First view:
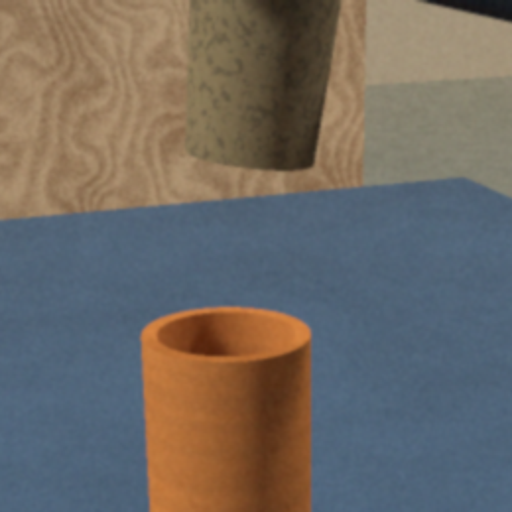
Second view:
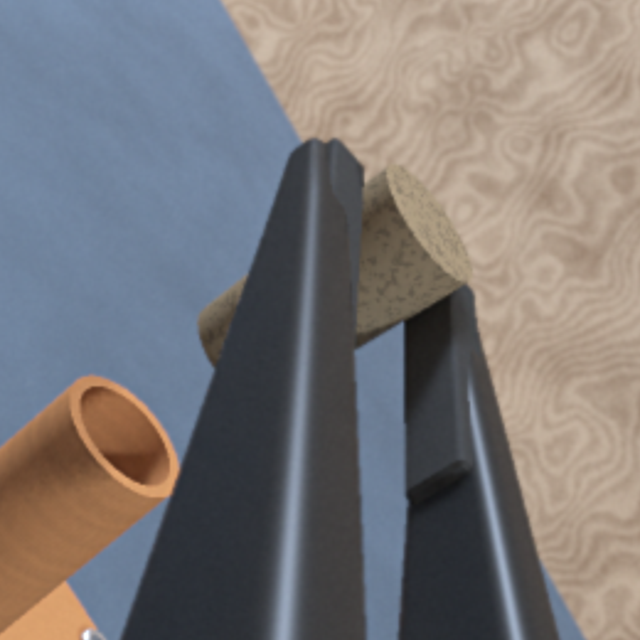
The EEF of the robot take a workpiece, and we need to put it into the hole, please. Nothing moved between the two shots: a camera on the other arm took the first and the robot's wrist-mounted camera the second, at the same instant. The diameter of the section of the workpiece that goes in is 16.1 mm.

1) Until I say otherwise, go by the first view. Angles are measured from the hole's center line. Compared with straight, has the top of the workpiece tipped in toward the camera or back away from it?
It has tipped 2.1 degrees back away from the camera.

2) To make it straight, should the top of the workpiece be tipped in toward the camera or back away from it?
It should be tipped 2.1 degrees in toward the camera.

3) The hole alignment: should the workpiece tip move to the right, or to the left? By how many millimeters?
left, 3.1 mm

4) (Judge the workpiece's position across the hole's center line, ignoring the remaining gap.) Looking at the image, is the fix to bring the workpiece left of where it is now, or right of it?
The fix is to bring it left.

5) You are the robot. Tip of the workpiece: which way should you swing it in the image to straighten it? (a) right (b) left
a

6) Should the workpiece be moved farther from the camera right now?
Yes

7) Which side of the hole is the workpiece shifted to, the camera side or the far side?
The camera side, 0.7 mm.

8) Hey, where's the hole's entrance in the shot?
(226, 333)

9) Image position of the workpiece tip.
(249, 157)

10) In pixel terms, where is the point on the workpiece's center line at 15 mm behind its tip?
(263, 17)

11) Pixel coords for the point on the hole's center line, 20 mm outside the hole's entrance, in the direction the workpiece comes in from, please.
(222, 163)

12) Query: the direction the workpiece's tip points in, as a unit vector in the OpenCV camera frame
[-0.12, 0.92, 0.37]

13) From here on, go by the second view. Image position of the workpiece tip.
(235, 354)

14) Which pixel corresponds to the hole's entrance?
(126, 435)

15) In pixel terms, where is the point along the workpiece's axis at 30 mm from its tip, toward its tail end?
(421, 228)

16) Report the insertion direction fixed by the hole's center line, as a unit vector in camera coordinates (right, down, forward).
[-0.74, 0.63, 0.24]

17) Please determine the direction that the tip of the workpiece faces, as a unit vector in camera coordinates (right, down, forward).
[-0.78, 0.54, 0.31]

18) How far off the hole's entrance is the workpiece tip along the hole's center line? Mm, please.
20.8 mm

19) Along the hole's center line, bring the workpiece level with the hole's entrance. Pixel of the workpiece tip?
(123, 449)

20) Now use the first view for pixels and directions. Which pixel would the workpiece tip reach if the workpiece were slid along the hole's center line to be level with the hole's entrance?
(252, 334)

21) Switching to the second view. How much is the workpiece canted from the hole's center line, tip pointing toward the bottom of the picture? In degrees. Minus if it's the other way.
-5.4

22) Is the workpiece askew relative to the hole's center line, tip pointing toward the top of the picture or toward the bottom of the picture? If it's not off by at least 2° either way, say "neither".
up
